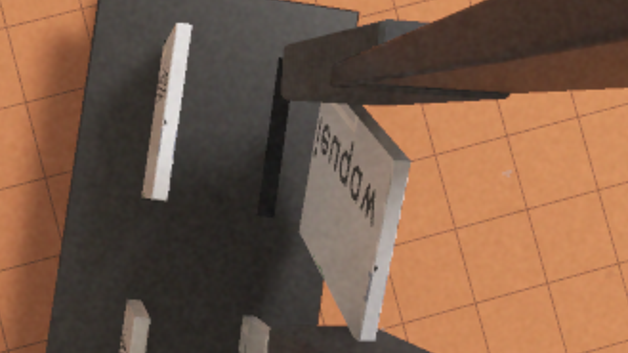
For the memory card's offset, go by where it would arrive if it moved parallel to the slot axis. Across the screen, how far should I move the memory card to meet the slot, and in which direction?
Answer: 4.7 mm to the left
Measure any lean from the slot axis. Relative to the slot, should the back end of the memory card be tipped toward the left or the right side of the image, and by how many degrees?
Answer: Toward the left side, 2 degrees
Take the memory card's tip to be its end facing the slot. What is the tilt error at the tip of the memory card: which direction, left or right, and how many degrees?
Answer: Left, 2°
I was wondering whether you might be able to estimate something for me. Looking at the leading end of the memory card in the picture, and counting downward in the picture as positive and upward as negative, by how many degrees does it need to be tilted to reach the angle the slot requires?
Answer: +23°
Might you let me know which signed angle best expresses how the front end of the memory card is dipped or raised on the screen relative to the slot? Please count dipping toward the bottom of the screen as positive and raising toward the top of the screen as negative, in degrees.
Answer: -23°
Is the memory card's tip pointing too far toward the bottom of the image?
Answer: No
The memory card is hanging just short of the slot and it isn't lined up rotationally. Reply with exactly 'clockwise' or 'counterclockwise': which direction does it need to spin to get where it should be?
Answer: clockwise
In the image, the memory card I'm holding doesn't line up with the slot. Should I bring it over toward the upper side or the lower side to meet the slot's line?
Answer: upper
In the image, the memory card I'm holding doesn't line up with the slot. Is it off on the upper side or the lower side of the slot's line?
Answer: lower
